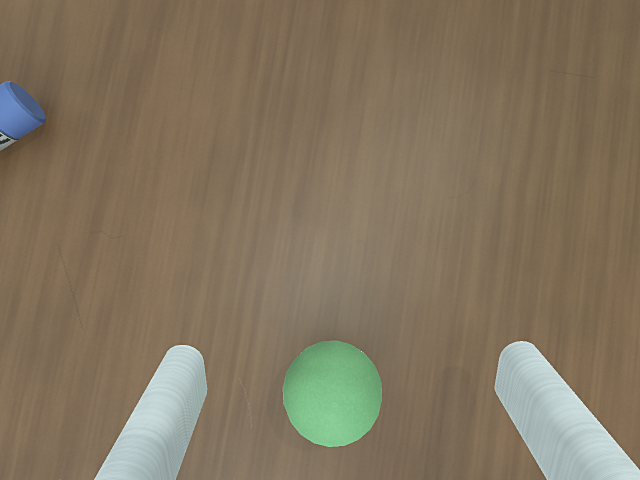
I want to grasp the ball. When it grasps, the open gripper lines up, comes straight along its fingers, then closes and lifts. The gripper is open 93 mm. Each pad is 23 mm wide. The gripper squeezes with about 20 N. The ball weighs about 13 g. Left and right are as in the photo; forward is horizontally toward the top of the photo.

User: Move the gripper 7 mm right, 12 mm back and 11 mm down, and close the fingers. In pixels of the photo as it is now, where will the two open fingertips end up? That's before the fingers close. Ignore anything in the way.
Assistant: [233, 399] and [502, 396]

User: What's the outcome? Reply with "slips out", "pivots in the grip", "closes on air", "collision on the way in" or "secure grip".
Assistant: secure grip
